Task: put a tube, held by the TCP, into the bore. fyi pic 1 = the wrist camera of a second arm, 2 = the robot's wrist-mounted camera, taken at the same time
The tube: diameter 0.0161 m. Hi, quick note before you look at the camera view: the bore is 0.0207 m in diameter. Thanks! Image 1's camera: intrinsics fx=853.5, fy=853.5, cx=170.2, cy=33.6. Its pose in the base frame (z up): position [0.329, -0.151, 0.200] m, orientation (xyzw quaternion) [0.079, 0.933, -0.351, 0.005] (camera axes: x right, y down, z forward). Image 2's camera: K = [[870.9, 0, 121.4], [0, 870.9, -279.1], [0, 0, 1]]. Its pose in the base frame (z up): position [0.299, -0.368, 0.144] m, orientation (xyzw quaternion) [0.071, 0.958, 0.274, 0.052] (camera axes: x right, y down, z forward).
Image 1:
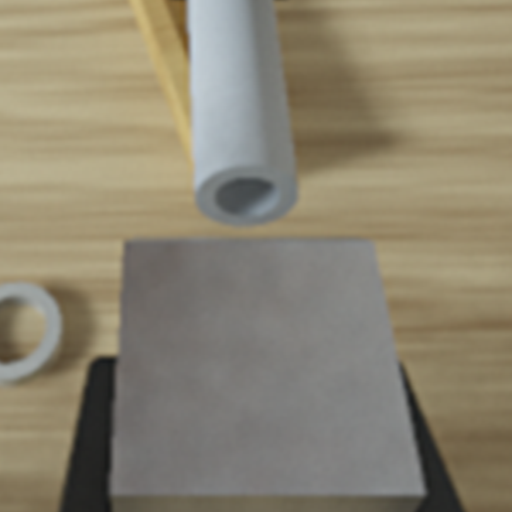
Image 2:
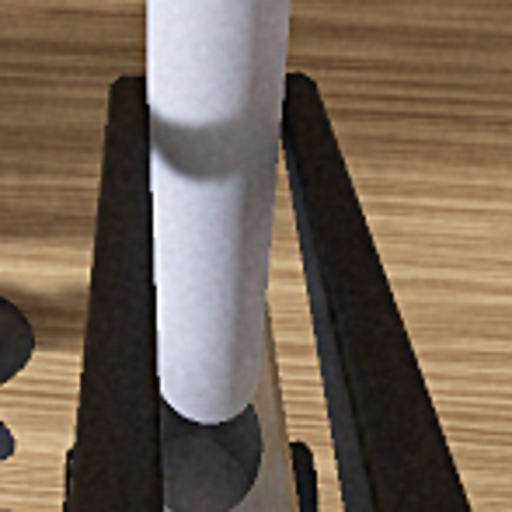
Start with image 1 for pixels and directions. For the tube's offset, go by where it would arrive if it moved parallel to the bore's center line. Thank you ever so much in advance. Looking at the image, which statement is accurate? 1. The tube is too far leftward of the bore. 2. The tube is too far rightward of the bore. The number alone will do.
2

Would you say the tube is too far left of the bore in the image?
No

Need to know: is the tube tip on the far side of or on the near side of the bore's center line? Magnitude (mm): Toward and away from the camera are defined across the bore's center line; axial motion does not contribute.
far side, 2 mm
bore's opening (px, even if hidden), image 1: (246, 297)
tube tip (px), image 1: (246, 197)
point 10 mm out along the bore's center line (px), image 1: (242, 235)
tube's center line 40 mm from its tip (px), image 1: (232, 22)
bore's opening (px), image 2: (196, 435)
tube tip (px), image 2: (206, 360)
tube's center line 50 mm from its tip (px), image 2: (213, 133)
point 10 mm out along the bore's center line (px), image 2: (197, 401)
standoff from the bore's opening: 18 mm
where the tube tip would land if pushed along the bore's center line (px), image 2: (203, 424)
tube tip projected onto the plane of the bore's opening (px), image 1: (255, 303)
